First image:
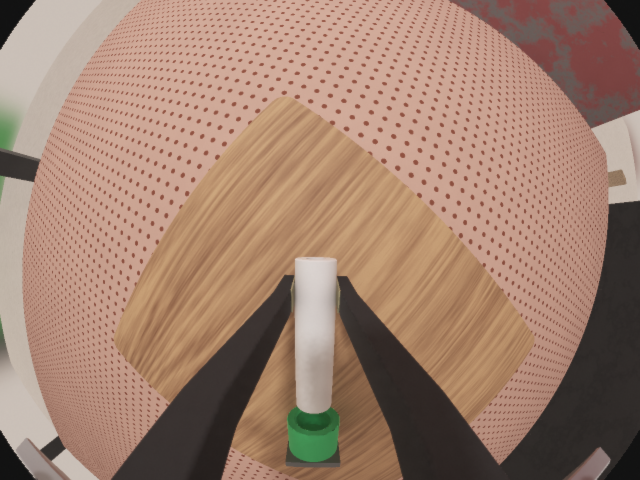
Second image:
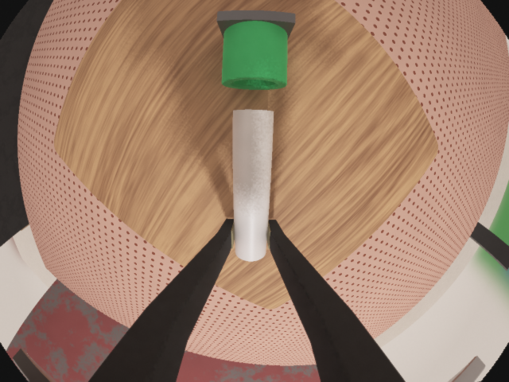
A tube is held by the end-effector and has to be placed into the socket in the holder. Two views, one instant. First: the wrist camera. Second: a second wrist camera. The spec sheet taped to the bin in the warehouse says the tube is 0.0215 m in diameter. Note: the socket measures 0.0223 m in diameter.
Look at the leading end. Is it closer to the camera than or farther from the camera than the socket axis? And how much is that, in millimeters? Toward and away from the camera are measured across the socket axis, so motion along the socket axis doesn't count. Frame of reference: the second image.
0 mm
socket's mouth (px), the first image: (313, 418)
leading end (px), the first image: (313, 402)
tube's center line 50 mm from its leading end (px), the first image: (314, 333)
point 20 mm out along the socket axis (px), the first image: (313, 396)
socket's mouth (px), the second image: (254, 84)
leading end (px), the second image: (253, 110)
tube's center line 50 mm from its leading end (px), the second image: (251, 198)
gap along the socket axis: 14 mm
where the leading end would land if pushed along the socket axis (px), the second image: (254, 84)
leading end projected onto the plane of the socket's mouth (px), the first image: (313, 418)
